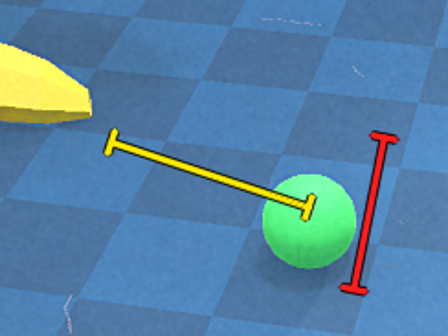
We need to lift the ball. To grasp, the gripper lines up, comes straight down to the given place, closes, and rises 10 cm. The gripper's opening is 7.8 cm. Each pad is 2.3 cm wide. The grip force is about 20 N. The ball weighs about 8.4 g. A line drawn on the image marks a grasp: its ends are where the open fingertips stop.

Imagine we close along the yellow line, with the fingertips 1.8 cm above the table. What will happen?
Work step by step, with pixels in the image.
Open fingertips: (111, 142) and (308, 207)
Way in: a finger hits the ball at (309, 182).
Answer: A finger hits the ball on the way in.
